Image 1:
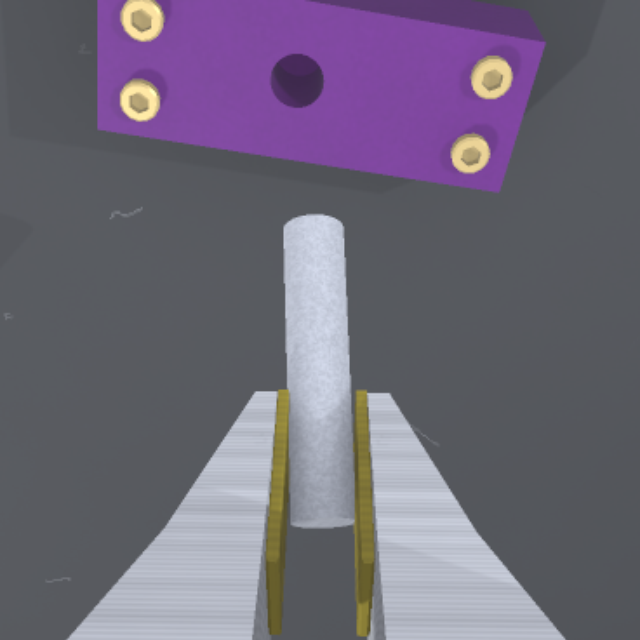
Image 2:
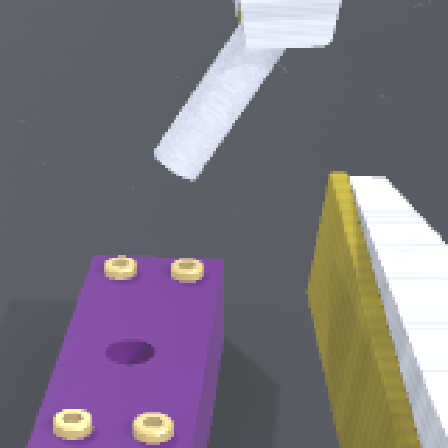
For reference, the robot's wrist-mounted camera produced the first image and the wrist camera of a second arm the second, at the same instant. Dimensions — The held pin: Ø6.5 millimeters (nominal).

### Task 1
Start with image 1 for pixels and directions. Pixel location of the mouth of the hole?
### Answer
(297, 81)

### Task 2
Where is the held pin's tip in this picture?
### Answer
(313, 229)

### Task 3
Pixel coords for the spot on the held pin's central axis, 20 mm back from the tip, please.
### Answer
(319, 406)

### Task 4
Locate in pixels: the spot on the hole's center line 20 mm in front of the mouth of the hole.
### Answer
(291, 145)

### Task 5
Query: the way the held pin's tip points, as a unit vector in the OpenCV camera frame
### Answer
[-0.03, -0.96, 0.27]

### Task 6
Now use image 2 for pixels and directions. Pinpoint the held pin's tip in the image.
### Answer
(174, 165)

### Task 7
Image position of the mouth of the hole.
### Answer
(130, 352)

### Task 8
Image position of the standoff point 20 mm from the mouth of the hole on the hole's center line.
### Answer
(124, 218)

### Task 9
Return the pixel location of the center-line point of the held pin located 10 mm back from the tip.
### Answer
(217, 102)

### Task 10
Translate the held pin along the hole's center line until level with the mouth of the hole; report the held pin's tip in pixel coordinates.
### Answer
(178, 341)

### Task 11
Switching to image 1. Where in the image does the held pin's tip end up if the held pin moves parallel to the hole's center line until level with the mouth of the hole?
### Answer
(316, 133)

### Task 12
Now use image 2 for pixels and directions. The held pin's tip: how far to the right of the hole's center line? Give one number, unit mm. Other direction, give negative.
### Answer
6.7

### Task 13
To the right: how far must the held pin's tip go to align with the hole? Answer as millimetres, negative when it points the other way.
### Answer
-6.7

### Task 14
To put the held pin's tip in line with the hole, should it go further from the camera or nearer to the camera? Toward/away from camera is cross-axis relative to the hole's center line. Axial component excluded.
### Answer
Nearer

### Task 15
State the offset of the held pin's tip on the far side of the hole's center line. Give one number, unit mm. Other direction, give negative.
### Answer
2.6

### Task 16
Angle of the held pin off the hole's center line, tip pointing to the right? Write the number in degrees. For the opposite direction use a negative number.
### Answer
-34.4

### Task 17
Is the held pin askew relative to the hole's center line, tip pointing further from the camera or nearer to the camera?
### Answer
Nearer

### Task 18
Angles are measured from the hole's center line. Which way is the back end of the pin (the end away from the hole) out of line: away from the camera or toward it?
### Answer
Away from the camera

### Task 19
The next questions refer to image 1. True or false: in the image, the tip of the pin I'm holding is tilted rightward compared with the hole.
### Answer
False

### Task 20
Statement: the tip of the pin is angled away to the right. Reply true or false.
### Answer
false
